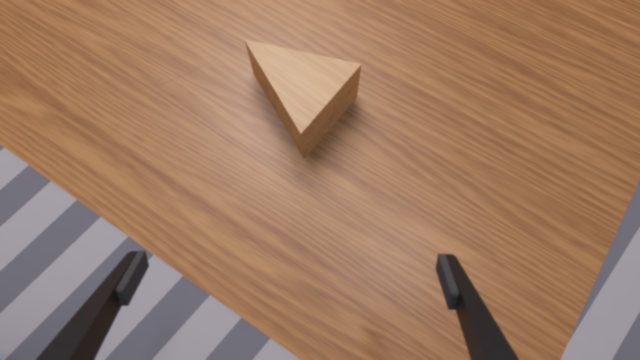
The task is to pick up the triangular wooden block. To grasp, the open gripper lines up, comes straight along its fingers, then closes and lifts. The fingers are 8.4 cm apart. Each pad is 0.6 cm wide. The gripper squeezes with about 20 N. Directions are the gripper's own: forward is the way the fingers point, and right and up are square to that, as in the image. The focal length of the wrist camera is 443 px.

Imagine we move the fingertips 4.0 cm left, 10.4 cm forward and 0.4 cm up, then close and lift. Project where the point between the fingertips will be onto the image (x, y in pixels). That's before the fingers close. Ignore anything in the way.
(226, 113)

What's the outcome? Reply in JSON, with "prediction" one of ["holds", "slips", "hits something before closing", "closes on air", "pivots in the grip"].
{"prediction": "hits something before closing"}

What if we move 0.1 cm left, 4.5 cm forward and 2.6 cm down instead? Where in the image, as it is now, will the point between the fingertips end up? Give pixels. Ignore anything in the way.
(299, 235)

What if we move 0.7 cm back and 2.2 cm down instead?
(292, 329)

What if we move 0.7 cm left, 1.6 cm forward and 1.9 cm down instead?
(275, 272)
